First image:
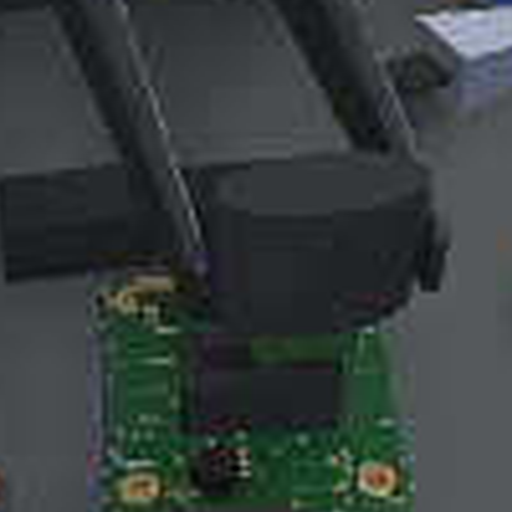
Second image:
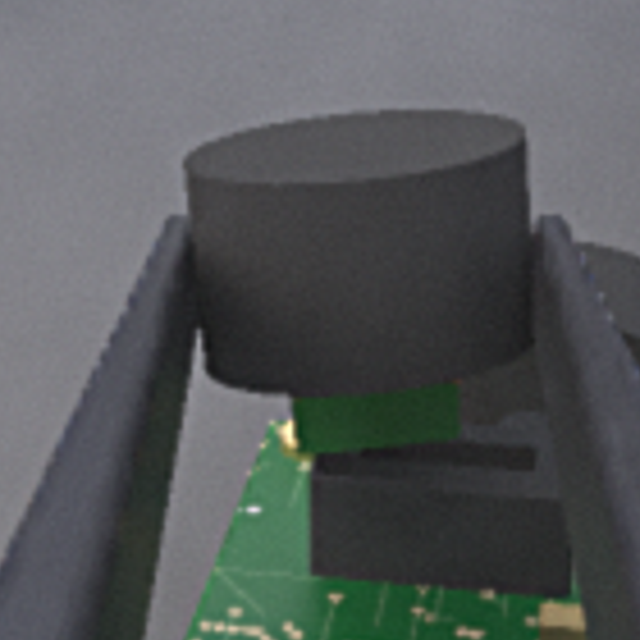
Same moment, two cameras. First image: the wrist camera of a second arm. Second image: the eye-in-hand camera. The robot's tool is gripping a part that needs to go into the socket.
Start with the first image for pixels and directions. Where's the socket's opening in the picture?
(258, 357)
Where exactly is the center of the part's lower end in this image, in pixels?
(303, 352)
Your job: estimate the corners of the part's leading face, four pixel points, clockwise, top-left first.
(252, 353), (346, 339), (353, 351), (258, 366)
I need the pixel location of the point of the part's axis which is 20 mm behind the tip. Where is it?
(317, 246)
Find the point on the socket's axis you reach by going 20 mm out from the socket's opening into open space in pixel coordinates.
(264, 259)
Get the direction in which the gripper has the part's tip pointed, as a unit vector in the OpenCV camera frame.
[0.02, 0.70, 0.71]
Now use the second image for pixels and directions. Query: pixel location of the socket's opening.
(445, 452)
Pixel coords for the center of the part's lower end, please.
(377, 438)
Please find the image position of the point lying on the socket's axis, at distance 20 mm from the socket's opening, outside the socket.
(447, 257)
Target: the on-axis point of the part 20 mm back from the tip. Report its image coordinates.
(363, 252)
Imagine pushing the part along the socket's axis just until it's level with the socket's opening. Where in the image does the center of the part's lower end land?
(377, 445)
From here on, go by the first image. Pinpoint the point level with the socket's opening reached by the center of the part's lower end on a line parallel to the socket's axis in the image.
(303, 356)
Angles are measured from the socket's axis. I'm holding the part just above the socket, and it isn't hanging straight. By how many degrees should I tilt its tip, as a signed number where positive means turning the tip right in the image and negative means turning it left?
2.2°
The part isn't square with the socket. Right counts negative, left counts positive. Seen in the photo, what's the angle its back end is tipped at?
-2.2°
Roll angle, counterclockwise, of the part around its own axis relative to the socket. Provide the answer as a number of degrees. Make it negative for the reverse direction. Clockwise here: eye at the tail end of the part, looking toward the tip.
13.3
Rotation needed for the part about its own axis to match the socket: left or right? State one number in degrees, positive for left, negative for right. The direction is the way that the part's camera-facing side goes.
13.3
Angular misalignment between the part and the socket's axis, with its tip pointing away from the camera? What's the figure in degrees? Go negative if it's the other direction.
-5.4
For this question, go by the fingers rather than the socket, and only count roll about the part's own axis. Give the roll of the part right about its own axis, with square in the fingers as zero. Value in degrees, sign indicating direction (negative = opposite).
4.7
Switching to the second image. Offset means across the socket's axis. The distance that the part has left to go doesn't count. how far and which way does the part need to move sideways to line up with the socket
6.6 mm right
